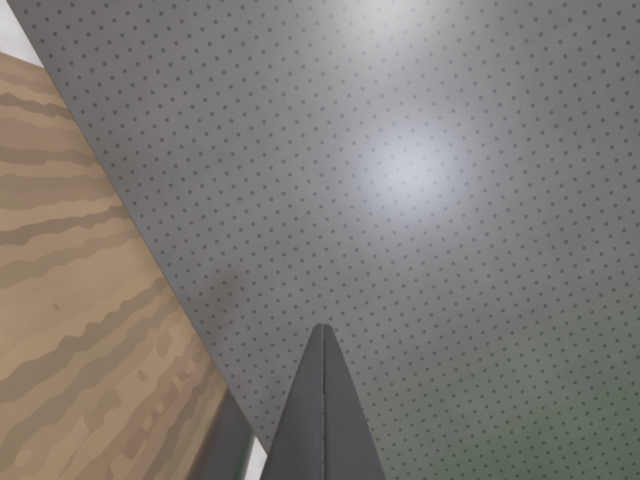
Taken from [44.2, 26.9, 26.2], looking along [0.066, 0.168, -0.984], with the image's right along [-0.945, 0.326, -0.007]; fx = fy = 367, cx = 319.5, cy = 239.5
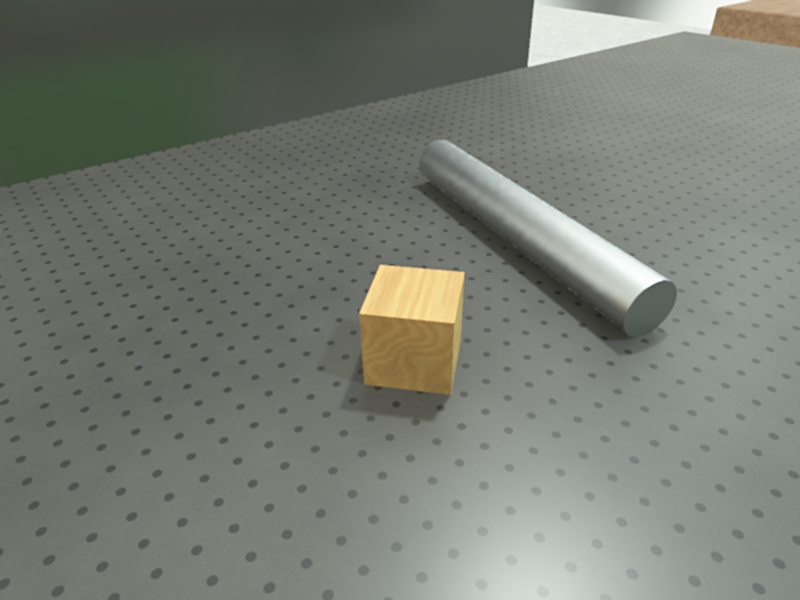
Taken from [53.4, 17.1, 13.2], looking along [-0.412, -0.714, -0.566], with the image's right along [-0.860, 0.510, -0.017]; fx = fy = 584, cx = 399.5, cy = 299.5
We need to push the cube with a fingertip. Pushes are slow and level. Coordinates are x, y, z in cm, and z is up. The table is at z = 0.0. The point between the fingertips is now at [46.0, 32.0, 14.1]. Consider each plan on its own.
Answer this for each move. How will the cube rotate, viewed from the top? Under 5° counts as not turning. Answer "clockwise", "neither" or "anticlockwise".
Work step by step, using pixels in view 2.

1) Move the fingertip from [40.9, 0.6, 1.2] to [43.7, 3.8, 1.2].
Center of mass: [414, 327]
Path: [463, 257] to [451, 318]
Looking along the push, its line passes 1.1 cm left of the center of mass.
Pushing on the left turns it clockwise.
Answer: clockwise

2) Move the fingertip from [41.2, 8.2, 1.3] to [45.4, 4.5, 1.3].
Center of mass: [414, 327]
Path: [601, 362] to [421, 342]
Looking along the push, its line passes 0.5 cm left of the center of mass.
Pushing on the left turns it clockwise.
Answer: clockwise

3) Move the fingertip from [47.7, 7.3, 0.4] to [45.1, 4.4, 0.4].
Center of mass: [414, 327]
Path: [406, 446] to [427, 358]
Looking along the push, its line passes 0.5 cm right of the center of mass.
Pushing on the right turns it counterclockwise.
Answer: anticlockwise

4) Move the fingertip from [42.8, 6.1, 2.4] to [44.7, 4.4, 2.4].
Center of mass: [414, 327]
Path: [519, 315] to [437, 307]
The line of the push goes through the center of mass.
That leaves almost no lever to turn it.
Answer: neither

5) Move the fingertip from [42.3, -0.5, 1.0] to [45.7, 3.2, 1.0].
Center of mass: [414, 327]
Path: [419, 259] to [395, 333]
Looking along the push, its line passes 0.7 cm right of the center of mass.
Pushing on the right turns it counterclockwise.
Answer: anticlockwise

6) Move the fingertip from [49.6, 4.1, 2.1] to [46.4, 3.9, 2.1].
Center of mass: [414, 327]
Path: [295, 361] to [386, 324]
The line of the push goes through the center of mass.
That leaves almost no lever to turn it.
Answer: neither
